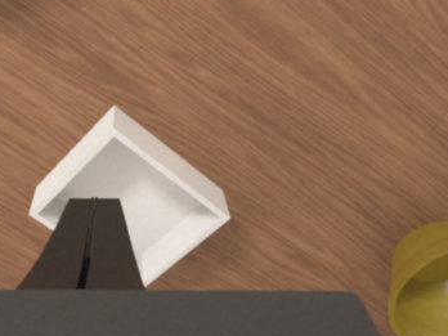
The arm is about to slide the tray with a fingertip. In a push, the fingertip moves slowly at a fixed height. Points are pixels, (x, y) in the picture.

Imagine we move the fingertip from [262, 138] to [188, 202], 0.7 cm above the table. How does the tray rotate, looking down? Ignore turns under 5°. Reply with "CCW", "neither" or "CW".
CW
